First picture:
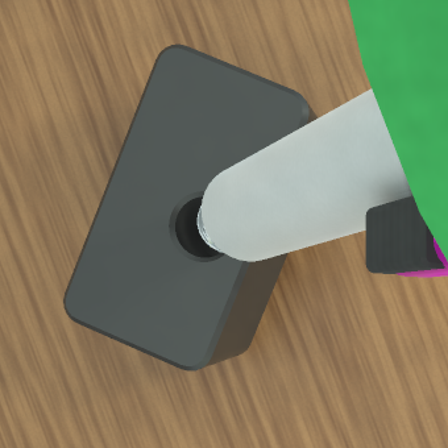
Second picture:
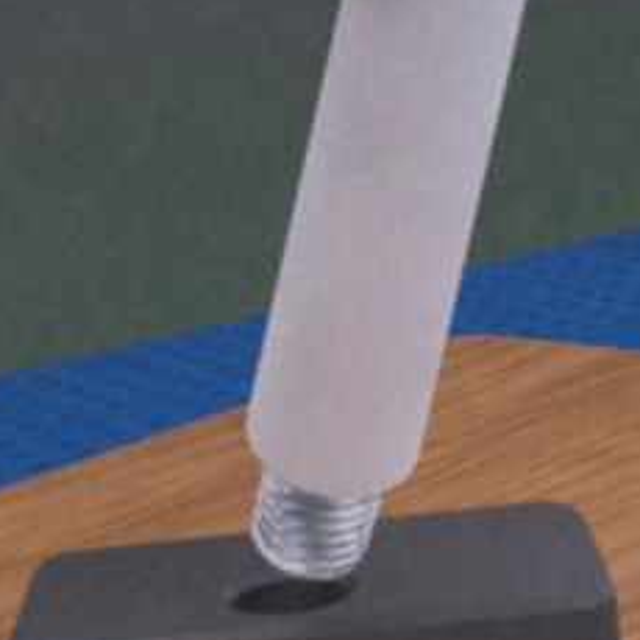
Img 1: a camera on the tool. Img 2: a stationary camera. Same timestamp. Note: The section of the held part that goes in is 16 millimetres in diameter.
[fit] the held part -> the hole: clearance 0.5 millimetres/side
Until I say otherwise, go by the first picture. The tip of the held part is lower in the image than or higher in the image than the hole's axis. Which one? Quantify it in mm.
2.6 mm higher
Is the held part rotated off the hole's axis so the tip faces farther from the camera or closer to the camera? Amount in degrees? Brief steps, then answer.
Tip at (226, 223)
50 mm back along its center line: (296, 194)
If it were straight, that would be at (146, 199)
The difference has a component of 130.5 px closer to the camera
At about 5.1 px/mm, that's 130.5 / 5.1 = 25.6 mm
Its tail end leans asin(25.6 / 50) = 31° that way, so its tip points farther from the camera
Final answer: 31 deg farther
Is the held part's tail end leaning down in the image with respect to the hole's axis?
No
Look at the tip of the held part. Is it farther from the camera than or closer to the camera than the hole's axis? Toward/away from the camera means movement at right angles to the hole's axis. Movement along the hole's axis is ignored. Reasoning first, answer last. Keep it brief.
The first picture: tip at (226, 223), hole at (203, 226)
The second picture: tip at (309, 538), hole at (289, 590)
Let g be the gap along the axis, d the offset away from the first picture's camera, and s the offset downward in the first picture
s ≈ -2.6 mm
In the first picture it looks -5.4 mm out along the axis: 0.33 g + 0.94 d + 0.02 s = -5.4
In the second picture it looks 6.5 mm out along the axis: 0.95 g + 0.32 d - 0.03 s = 6.5
Solving: g = 9.8 mm, d = -9.1 mm
Final answer: Closer
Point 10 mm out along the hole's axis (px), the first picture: (190, 223)
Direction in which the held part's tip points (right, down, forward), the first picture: [-0.48, 0.00, 0.88]
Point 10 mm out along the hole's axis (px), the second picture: (281, 521)
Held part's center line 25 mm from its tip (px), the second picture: (339, 405)
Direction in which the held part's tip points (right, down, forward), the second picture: [-0.11, 0.72, 0.68]
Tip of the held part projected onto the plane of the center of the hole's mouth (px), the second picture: (317, 608)
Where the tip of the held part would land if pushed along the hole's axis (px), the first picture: (237, 226)
